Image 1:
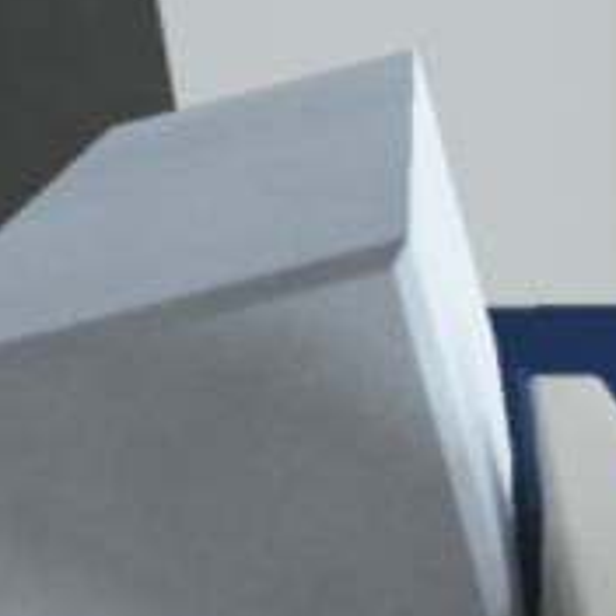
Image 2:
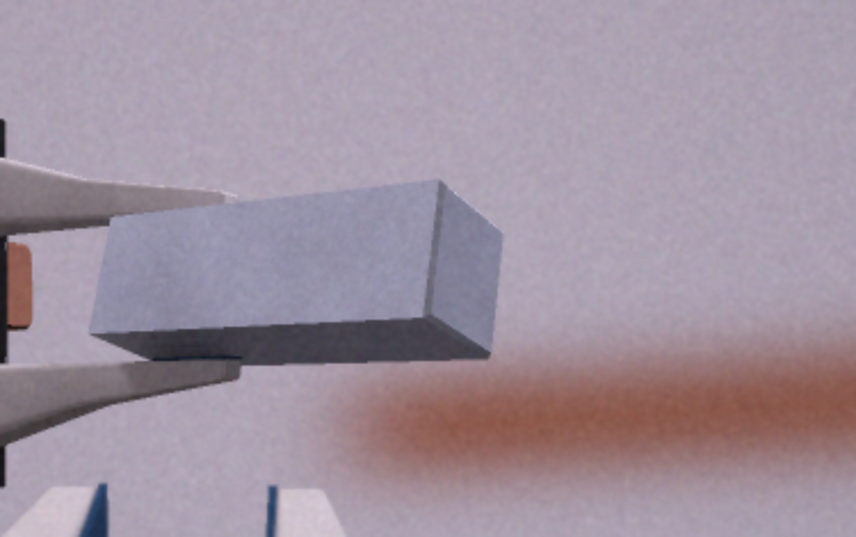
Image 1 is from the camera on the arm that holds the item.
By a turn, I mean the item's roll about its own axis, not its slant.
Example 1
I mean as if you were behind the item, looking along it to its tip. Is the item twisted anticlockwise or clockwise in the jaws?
Anticlockwise
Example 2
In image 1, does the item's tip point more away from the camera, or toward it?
Away
